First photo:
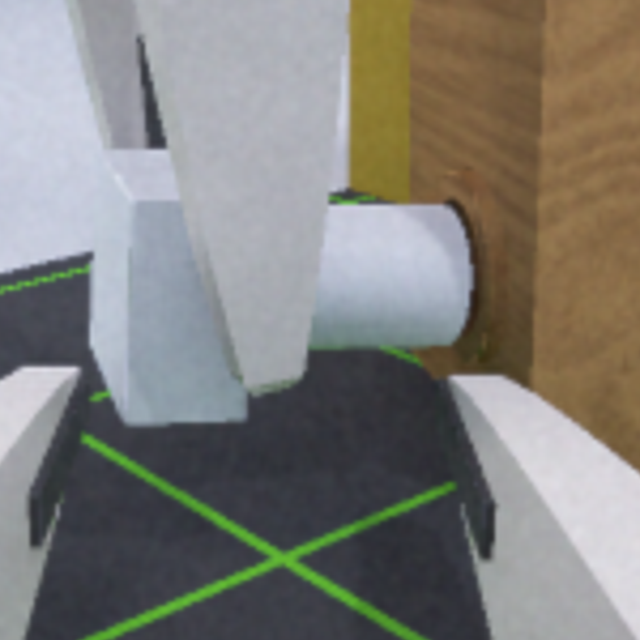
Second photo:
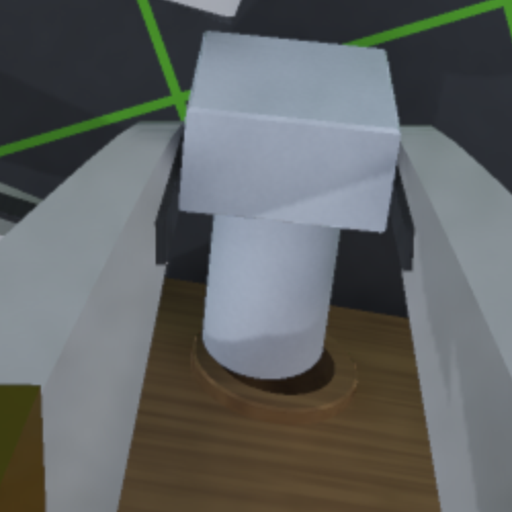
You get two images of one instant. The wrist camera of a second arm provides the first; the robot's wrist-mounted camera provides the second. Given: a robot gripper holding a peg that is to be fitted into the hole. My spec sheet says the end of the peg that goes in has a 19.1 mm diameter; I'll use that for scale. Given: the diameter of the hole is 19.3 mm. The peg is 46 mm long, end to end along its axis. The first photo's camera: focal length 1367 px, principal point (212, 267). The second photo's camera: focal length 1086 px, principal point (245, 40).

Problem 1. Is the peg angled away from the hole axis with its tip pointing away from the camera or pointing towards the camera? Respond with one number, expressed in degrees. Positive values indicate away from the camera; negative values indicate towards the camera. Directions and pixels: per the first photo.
5

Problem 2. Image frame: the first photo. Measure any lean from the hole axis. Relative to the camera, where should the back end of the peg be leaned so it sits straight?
Away from the camera

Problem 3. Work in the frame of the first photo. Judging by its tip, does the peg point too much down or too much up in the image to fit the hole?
down

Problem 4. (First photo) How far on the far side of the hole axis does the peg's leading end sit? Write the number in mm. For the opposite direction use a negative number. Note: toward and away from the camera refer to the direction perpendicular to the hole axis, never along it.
-2.3

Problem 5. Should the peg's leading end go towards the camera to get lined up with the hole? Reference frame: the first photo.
No
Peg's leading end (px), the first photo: (441, 275)
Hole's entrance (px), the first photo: (456, 267)
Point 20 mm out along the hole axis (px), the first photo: (314, 280)
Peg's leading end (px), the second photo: (262, 338)
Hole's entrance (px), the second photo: (275, 357)
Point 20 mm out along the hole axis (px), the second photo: (297, 245)
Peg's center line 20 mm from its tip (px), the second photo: (276, 230)
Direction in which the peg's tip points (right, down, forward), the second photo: [-0.09, 0.92, 0.38]
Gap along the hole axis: 2.9 mm
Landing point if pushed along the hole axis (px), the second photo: (259, 354)
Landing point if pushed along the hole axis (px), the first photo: (462, 274)
